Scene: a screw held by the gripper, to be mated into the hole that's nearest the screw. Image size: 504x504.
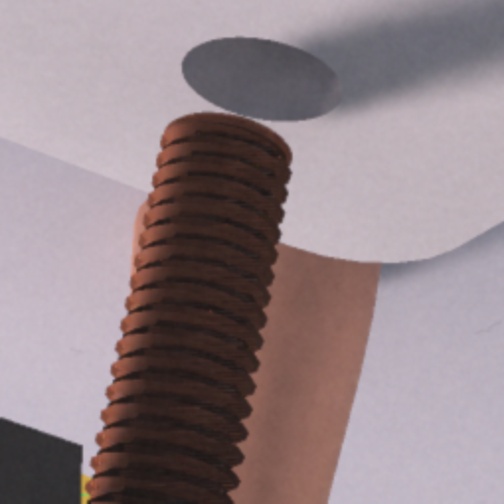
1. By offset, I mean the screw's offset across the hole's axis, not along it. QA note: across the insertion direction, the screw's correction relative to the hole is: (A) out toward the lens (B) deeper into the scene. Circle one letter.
A

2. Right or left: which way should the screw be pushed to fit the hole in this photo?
It should be pushed to the right.

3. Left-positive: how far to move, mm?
-0.9 mm
